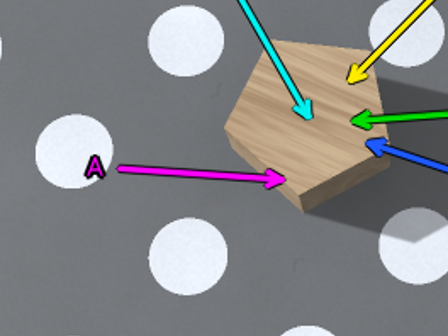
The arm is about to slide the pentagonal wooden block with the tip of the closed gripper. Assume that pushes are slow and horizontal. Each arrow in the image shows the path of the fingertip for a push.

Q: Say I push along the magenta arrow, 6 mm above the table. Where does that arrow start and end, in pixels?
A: From (119, 168) to (281, 179)

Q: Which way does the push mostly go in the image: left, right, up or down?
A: right

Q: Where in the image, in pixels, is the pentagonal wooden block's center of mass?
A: (312, 122)

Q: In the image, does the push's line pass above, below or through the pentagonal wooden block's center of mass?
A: Below it

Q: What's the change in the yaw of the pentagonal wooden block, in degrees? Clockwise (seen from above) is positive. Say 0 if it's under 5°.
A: -15
